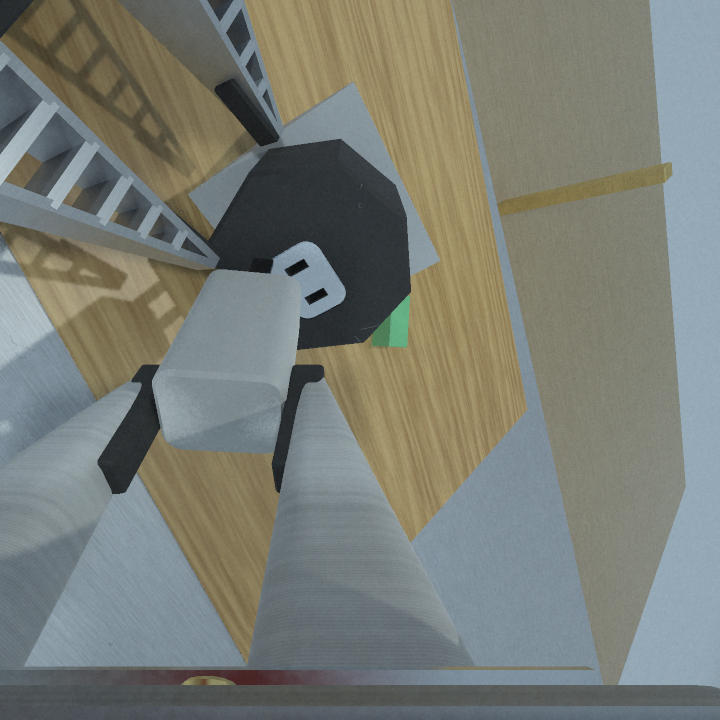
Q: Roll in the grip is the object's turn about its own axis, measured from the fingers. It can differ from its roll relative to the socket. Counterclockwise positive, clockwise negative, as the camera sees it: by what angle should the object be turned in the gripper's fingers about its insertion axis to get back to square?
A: 7°
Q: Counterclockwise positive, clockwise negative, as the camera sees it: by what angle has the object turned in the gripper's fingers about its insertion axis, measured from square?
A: -7°
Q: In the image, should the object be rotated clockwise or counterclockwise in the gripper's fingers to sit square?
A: counterclockwise
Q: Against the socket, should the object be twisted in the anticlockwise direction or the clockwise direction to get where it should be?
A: anticlockwise
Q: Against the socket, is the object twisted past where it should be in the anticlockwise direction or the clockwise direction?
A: clockwise
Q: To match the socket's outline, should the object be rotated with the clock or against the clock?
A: against
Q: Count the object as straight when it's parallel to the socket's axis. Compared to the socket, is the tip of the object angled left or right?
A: Left.
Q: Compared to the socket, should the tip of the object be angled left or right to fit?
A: Right.
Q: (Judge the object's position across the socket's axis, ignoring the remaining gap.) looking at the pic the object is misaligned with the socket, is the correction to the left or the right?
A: to the right
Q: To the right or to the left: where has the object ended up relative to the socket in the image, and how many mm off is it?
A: To the left, 14.3 mm
